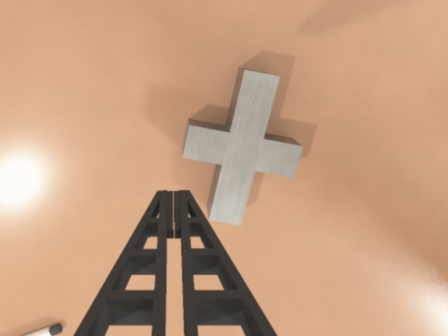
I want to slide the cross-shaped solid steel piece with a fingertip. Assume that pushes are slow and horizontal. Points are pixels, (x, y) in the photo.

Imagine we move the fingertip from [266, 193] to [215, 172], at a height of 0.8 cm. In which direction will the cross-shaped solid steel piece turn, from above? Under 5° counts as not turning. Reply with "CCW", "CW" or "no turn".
CW
